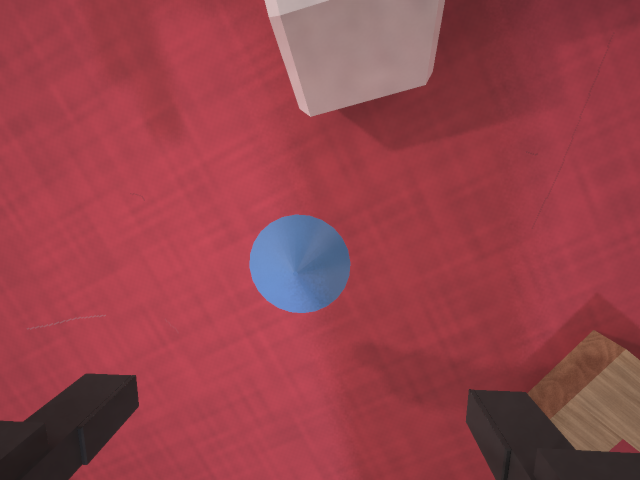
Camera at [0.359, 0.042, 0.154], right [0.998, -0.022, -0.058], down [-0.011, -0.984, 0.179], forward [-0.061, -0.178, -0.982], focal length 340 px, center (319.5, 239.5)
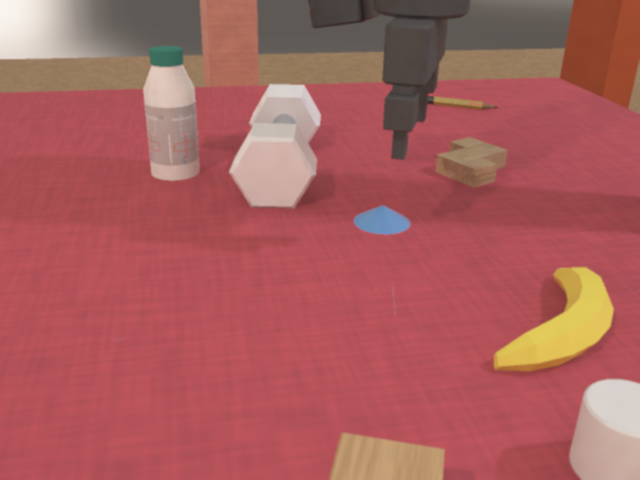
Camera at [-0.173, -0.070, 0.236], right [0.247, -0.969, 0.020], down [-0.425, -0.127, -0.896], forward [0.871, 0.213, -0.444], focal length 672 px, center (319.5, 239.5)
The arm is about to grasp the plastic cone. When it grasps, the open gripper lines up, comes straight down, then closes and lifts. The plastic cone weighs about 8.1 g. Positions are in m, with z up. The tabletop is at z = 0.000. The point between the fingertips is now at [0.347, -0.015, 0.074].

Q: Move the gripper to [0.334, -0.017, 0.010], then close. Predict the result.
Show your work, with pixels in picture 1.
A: Open fingertips: [190, 309] and [382, 315]
Their height above the table: 0.010 m
Way in: clear.
Between the pads: nothing. They close 0.004 m short of it.
Answer: The fingers miss it, and close on air.
